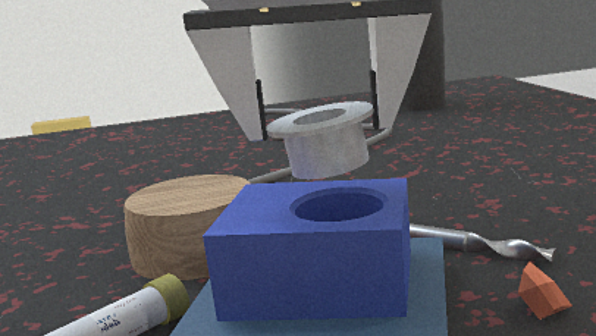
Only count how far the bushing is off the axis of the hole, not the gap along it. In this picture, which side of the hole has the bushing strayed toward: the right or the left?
It has strayed toward the left.

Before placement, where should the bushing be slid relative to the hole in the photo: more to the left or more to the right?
It should be slid more to the right.

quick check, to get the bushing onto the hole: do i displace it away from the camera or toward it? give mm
toward the camera, 12 mm

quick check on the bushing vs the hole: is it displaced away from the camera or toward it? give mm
away from the camera, 12 mm

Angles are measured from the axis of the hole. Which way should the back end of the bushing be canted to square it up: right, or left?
It should be canted right.

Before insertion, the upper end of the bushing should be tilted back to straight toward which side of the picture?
Right
